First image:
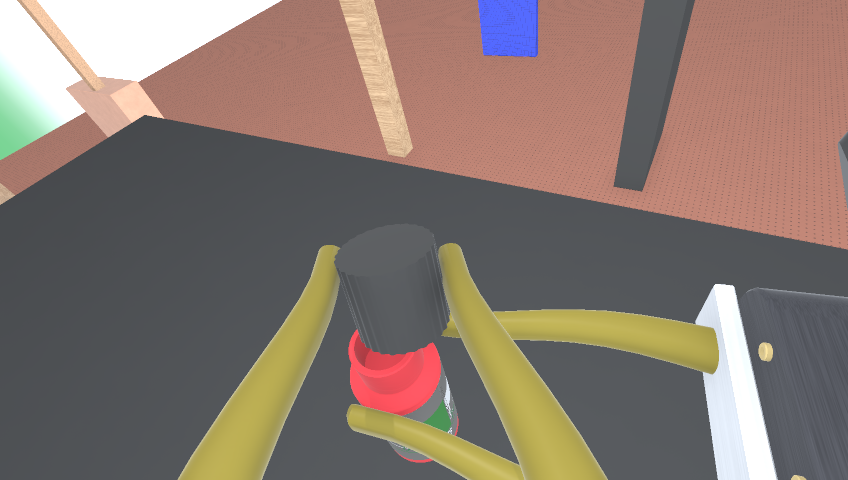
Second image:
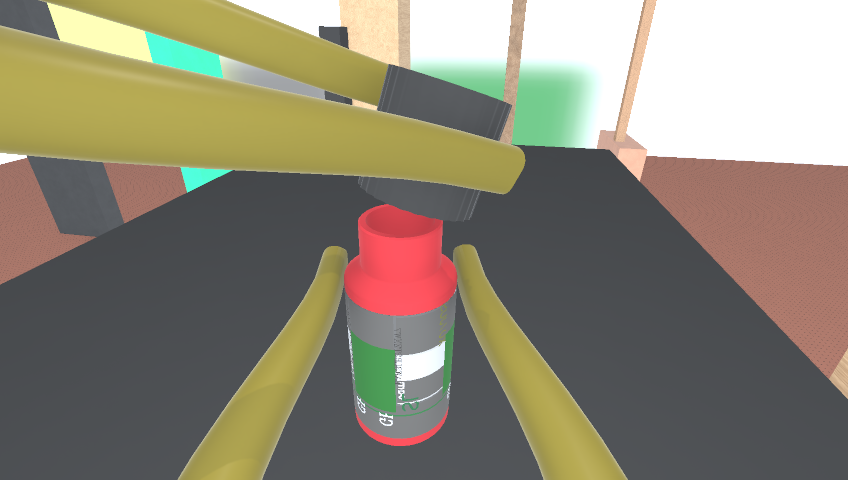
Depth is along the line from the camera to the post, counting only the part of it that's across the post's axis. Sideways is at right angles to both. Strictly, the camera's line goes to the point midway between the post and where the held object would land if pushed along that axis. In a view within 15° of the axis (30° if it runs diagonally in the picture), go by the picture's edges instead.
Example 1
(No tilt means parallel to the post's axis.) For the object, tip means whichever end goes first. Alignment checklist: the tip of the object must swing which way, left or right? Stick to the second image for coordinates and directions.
right
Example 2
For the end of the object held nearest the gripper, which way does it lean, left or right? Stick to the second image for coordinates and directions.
right
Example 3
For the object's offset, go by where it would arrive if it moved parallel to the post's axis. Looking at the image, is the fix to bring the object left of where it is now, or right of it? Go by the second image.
The fix is to bring it left.
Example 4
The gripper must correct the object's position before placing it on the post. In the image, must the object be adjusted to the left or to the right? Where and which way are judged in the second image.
To the left
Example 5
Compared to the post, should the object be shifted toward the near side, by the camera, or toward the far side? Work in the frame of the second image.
Toward the far side, 9.4 mm.
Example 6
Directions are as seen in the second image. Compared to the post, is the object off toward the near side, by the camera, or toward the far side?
Toward the near side, 9.4 mm.
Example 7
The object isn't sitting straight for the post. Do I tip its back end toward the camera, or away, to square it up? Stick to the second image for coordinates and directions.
Toward
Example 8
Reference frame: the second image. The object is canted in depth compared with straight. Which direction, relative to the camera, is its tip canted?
Toward the camera
